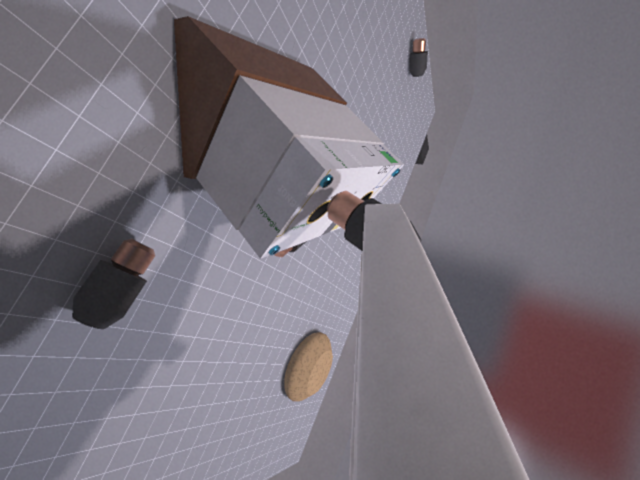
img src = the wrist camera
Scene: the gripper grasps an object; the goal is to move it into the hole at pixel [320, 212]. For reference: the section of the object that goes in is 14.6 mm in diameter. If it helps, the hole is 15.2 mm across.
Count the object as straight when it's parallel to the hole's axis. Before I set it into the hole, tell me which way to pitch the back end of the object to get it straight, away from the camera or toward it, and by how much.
Away from the camera by 11°

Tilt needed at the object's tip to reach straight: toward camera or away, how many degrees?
Toward, 11°

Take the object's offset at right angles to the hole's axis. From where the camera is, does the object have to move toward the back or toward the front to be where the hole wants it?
back

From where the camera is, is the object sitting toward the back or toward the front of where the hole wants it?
front

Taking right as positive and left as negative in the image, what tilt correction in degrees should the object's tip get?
13°

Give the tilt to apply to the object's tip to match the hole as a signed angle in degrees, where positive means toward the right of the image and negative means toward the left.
+13°
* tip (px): x=335, y=203
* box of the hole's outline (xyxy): [308, 201, 331, 222]
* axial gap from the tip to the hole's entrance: 6 mm
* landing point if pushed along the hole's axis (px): x=326, y=193
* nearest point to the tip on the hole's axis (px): x=327, y=221
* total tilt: 17 deg
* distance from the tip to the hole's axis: 17 mm
